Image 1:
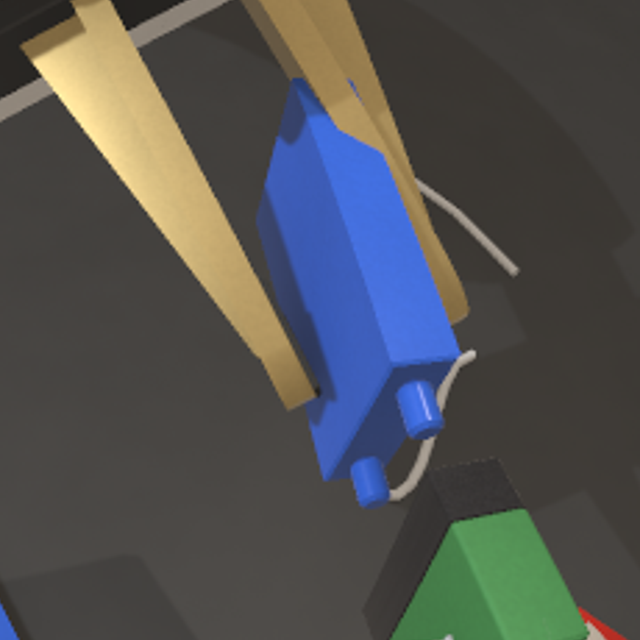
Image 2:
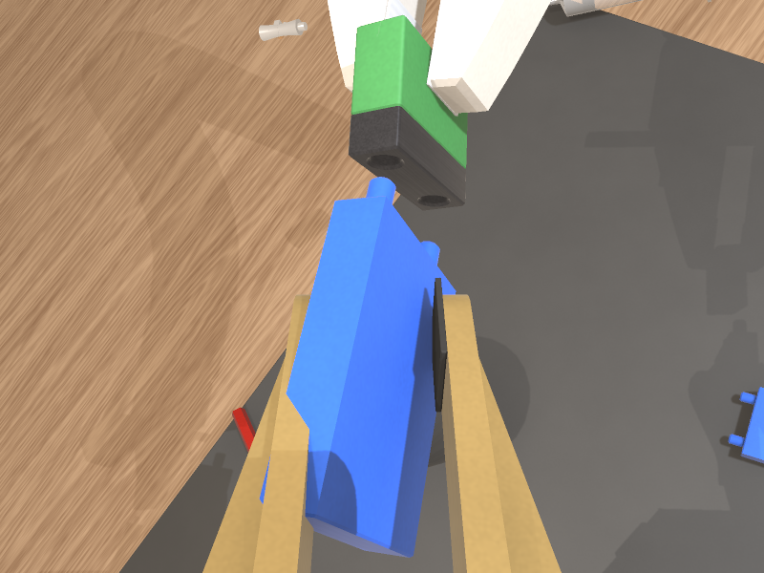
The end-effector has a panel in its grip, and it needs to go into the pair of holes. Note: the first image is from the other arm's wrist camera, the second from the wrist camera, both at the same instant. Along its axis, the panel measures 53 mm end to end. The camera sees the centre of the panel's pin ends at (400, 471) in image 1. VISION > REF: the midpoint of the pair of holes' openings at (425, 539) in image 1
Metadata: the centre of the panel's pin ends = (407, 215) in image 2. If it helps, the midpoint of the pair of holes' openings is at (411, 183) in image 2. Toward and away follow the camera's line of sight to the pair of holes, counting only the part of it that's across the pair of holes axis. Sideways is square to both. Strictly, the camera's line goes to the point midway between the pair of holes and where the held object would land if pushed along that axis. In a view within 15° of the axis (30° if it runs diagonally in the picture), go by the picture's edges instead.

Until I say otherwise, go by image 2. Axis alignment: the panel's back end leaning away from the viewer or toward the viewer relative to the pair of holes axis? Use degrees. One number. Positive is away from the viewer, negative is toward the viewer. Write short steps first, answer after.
If it were straight, the panel would be seen about 71° from end-on
It's seen about 59° from end-on
Its back end leans 71 - 59 = 12° toward the viewer, so its tip points away from the viewer
Final answer: -12

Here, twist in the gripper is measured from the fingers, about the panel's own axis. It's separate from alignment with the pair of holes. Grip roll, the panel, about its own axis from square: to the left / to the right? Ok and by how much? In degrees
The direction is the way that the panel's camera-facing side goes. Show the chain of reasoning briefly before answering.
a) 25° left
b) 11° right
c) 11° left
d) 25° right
Across its tip, its midline runs from (396, 216) to (418, 215)
Square in the fingers, that would run from (395, 213) to (419, 217)
So it's rolled about 25° to the left
Final answer: a

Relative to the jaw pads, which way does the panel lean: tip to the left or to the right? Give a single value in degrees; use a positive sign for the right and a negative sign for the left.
11

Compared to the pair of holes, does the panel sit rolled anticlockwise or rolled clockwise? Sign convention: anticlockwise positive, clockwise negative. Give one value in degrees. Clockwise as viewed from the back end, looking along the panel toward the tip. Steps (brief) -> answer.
Across its tip, its midline runs from (396, 216) to (418, 215)
Matched to the pair of holes, that would run from (396, 216) to (418, 214)
So it's rolled about 2° clockwise
Final answer: -2

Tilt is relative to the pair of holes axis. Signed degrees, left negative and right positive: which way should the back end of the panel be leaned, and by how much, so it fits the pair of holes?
+8°

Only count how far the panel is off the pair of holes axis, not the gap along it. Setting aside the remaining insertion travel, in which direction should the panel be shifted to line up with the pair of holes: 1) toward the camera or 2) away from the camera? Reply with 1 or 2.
2
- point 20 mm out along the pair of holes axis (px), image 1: (370, 419)
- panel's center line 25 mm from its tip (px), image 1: (349, 302)
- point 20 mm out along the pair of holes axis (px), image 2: (406, 292)
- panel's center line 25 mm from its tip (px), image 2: (379, 352)
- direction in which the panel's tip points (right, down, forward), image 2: [0.19, -0.89, 0.42]
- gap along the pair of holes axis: 7.7 mm
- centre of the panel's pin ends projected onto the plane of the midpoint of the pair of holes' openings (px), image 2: (409, 173)
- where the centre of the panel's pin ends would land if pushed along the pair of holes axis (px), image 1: (423, 521)

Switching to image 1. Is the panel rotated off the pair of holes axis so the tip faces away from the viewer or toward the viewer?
away

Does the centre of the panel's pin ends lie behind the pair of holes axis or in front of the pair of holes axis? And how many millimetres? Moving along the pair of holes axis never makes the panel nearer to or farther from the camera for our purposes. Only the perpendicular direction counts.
4.5 mm in front

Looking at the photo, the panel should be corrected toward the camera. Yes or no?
No
